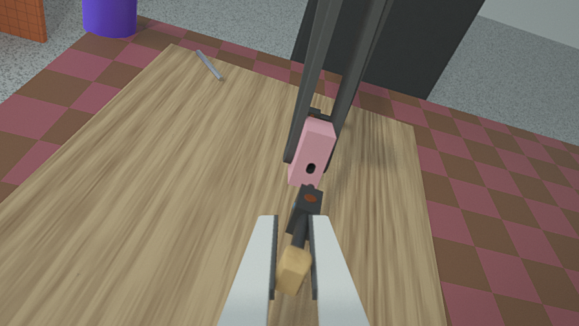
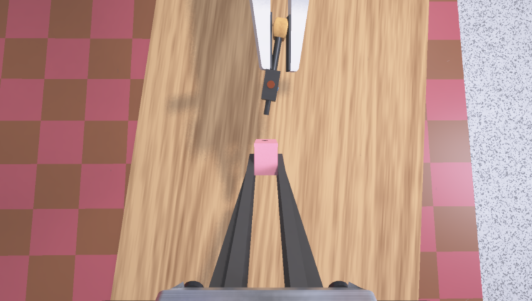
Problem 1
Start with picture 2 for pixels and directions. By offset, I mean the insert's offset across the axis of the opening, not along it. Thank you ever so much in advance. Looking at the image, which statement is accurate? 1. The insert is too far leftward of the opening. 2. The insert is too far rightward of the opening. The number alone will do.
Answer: 2
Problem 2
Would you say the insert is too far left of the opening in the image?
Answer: No
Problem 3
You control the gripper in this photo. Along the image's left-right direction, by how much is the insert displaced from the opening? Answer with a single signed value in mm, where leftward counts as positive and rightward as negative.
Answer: -0.8 mm
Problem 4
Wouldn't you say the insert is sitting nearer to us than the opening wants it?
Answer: No
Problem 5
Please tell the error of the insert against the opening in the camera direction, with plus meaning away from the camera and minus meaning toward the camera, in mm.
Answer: +1.4 mm
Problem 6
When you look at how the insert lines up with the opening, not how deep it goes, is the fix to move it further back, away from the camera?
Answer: No
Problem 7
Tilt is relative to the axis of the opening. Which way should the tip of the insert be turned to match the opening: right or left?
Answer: Right
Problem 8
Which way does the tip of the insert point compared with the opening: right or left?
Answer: Left
